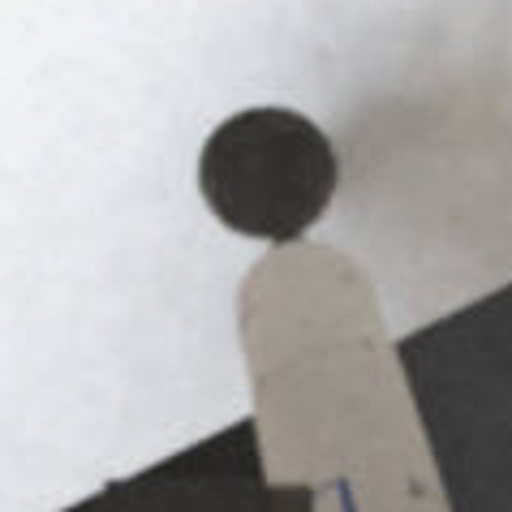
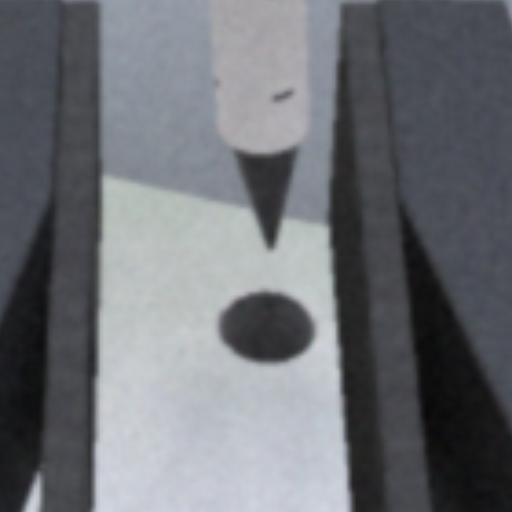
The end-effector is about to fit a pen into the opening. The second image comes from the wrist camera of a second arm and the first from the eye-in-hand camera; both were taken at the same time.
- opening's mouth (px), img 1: x=268, y=174
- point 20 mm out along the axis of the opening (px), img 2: x=272, y=187

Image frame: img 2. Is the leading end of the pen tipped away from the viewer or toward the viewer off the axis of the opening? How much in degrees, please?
toward, 4 deg
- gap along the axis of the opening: 9.1 mm

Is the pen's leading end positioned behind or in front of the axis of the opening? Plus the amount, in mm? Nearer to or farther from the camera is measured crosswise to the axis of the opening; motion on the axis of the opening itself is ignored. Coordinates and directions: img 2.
behind, 2.2 mm
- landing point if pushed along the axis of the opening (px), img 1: x=287, y=197
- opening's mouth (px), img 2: x=267, y=325
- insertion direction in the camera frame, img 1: [0.00, -0.25, 0.97]

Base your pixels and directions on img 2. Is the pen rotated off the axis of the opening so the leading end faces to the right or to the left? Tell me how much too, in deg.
right, 4 deg

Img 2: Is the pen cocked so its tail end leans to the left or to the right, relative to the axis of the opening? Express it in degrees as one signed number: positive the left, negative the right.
4
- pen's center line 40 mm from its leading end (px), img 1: x=339, y=435
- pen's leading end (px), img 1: x=285, y=233
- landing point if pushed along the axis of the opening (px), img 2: x=268, y=309
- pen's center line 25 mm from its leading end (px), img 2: x=260, y=56
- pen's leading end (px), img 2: x=271, y=248
